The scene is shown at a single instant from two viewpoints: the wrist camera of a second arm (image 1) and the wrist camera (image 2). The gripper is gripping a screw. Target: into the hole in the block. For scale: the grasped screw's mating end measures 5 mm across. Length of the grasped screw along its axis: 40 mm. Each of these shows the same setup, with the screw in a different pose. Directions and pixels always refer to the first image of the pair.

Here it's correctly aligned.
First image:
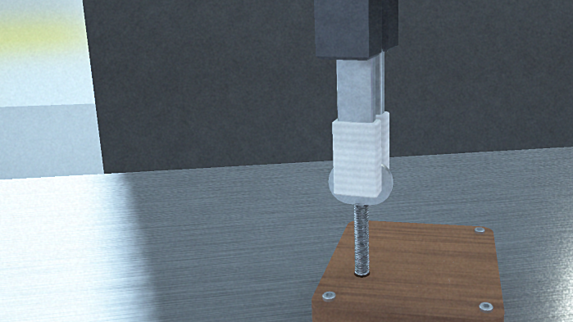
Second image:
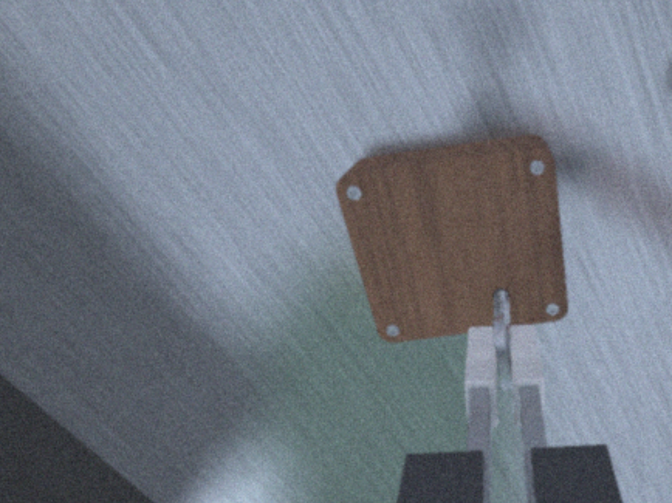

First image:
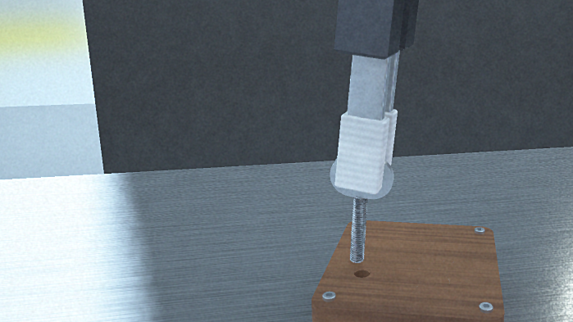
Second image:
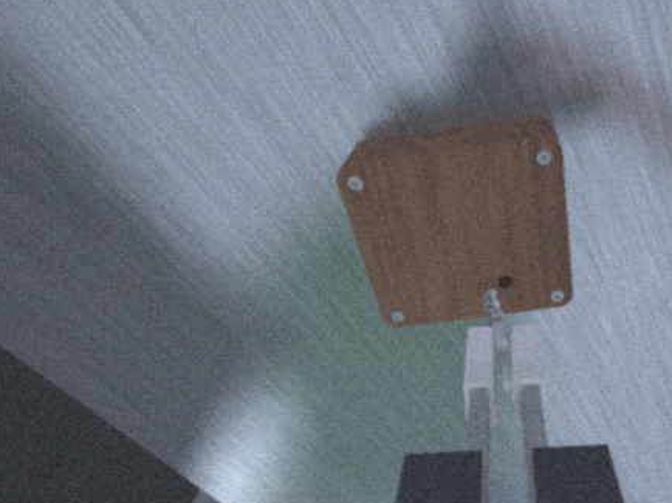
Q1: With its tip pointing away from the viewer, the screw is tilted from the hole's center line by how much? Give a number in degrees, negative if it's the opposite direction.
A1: 7

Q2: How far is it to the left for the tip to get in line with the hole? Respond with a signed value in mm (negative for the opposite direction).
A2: -1.8
